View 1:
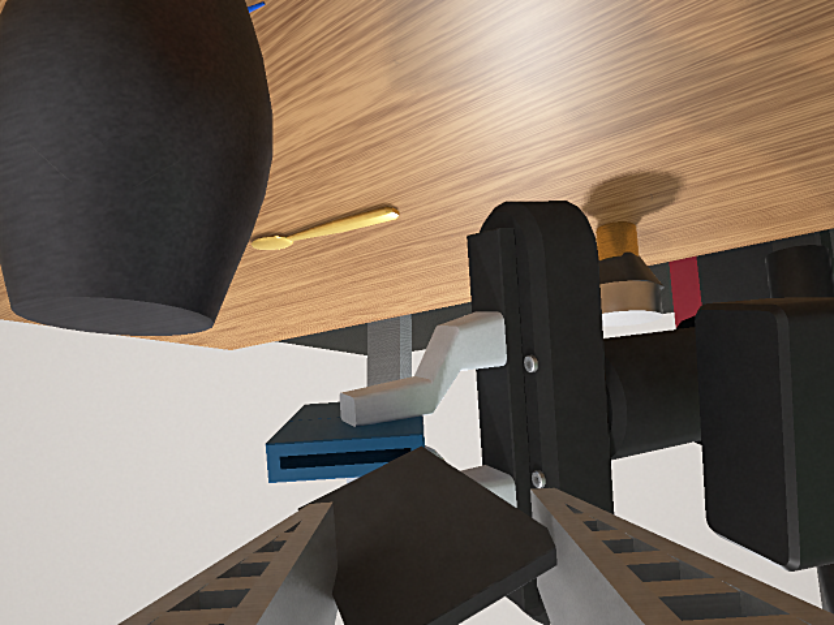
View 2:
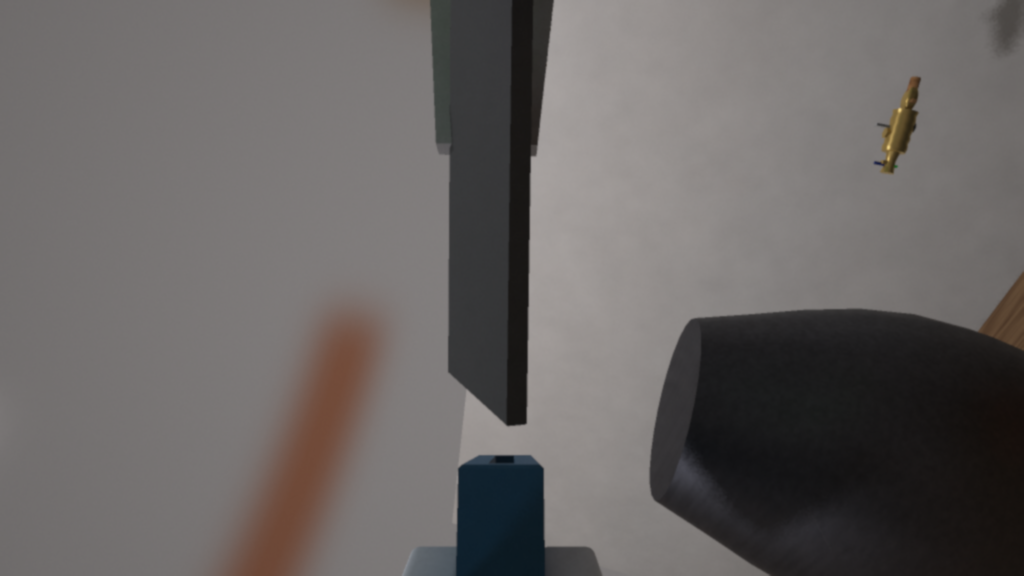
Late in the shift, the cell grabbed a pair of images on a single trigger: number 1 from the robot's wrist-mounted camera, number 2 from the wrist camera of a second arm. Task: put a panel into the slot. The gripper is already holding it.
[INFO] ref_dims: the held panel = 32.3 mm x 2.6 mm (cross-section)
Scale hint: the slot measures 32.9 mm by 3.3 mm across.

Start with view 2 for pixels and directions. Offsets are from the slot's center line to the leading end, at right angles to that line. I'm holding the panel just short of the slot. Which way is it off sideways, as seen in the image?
Left.
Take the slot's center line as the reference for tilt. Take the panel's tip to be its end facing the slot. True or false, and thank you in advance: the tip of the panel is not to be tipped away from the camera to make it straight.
True
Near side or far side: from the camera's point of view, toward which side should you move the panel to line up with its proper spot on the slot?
Far side
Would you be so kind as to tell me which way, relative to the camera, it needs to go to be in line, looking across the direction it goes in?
Away from the camera
